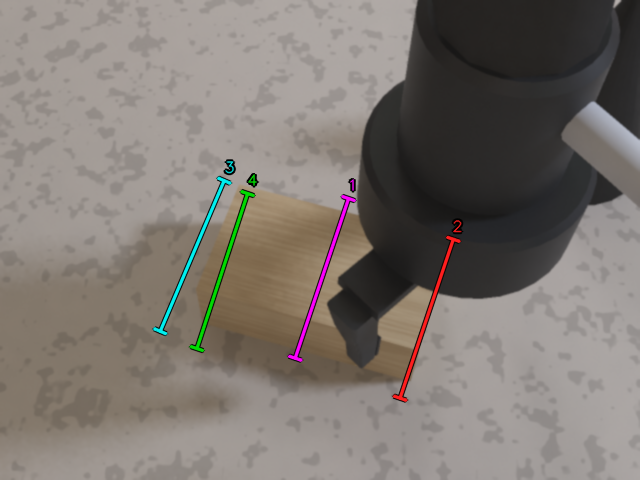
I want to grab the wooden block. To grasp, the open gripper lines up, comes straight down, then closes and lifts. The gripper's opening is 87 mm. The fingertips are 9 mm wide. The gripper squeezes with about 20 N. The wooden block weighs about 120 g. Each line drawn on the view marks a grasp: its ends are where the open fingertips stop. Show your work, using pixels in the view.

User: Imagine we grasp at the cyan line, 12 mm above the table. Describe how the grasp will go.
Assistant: Open fingertips: [160, 331] and [224, 180]
Way in: clear.
Between the pads: nothing. They close 9 mm to the side of it.
Answer: The fingers miss it, and close on air.
